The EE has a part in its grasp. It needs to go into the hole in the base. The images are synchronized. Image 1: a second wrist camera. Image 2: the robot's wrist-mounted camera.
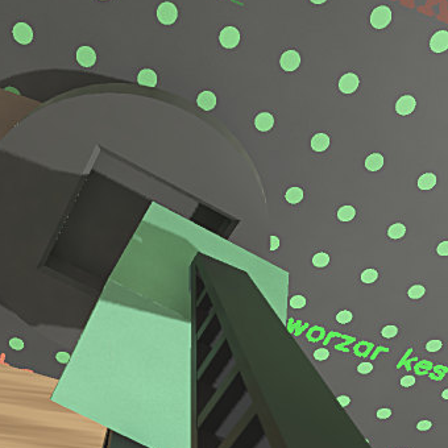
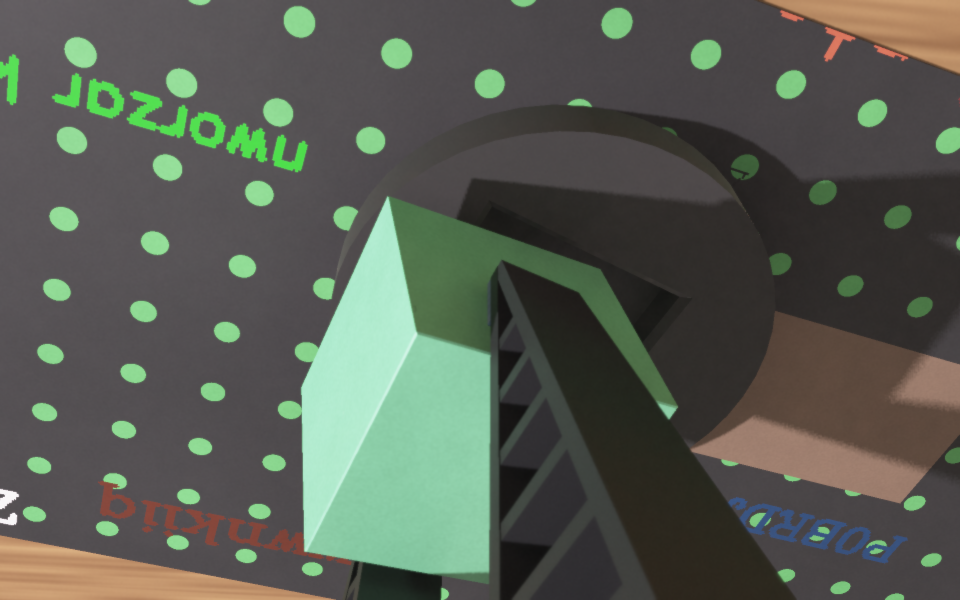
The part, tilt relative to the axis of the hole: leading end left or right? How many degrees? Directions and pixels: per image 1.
8.3° right

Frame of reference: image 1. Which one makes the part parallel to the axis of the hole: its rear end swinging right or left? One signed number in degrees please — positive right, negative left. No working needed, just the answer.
8.3

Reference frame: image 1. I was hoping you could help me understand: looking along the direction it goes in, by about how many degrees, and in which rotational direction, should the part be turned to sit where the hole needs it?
3.2° clockwise

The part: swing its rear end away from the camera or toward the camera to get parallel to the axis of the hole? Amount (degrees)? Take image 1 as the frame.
2.2° toward

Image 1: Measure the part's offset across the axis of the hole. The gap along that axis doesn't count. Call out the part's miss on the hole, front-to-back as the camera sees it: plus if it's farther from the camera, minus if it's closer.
+9.1 mm

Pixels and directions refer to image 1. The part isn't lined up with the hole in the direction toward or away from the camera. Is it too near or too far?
Too far
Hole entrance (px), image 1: x=134, y=245
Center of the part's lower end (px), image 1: x=188, y=291
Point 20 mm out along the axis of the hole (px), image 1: x=128, y=272
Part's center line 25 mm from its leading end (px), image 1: x=174, y=332
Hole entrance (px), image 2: x=532, y=337
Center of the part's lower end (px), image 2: x=449, y=327
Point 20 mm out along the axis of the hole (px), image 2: x=539, y=389
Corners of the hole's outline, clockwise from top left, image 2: x=492, y=210, x=681, y=301, x=565, y=443, x=390, y=372
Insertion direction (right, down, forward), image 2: [-0.03, -0.56, 0.83]
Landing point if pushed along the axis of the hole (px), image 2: x=449, y=298
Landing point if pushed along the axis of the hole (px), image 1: x=189, y=275
